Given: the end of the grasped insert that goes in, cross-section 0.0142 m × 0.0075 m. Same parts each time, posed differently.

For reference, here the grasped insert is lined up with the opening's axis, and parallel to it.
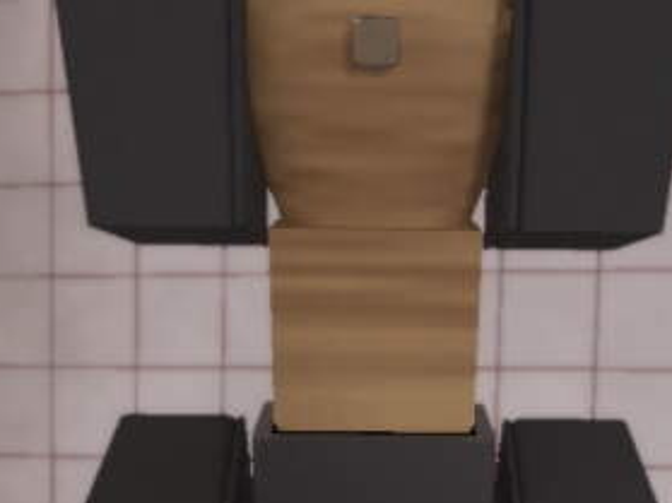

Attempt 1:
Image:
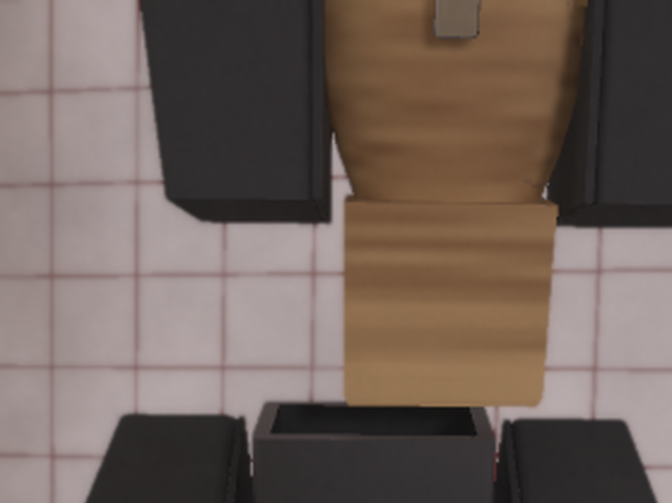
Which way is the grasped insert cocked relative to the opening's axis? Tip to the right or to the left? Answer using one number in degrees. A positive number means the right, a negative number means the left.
0

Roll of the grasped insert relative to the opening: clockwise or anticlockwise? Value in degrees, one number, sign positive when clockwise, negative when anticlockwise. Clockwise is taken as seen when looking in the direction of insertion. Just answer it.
0

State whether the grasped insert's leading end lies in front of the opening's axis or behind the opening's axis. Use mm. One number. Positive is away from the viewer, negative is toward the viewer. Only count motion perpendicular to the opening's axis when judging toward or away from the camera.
1.0
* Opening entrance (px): (374, 419)
